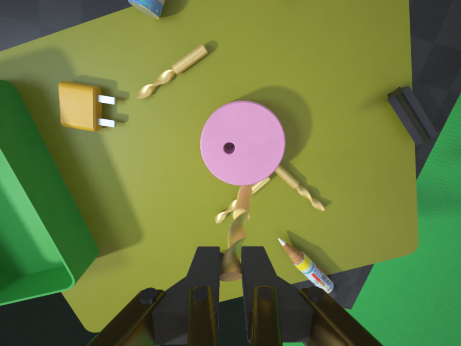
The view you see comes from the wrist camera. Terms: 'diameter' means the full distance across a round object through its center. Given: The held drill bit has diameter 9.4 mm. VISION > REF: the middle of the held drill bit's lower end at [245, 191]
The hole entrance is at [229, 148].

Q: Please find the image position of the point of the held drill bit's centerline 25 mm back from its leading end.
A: [242, 207]
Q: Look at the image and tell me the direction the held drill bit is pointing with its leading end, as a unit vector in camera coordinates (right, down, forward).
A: [0.13, -0.32, 0.94]
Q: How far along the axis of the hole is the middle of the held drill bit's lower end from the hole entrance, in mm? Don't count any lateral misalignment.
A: Can't tell exactly when looking along the axis: about 60 to 84 mm. A look from the side would help.
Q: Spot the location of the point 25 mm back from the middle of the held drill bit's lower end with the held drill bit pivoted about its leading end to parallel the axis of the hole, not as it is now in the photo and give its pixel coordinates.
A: [249, 207]
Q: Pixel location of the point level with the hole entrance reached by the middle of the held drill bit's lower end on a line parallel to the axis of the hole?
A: [239, 163]
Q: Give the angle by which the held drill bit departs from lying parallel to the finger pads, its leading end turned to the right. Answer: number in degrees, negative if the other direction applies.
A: +9
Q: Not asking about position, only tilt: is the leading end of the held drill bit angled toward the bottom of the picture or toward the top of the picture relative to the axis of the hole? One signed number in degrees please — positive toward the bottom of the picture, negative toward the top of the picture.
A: -1
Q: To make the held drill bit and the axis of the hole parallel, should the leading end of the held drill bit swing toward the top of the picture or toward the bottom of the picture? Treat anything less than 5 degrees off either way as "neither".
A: neither
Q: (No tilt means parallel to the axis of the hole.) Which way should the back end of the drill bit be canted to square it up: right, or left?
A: It should be canted right.
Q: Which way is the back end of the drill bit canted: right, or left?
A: It's canted left.
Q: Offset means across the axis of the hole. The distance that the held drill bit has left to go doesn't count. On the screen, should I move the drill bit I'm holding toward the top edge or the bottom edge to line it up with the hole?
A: top
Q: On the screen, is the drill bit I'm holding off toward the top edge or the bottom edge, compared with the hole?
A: bottom
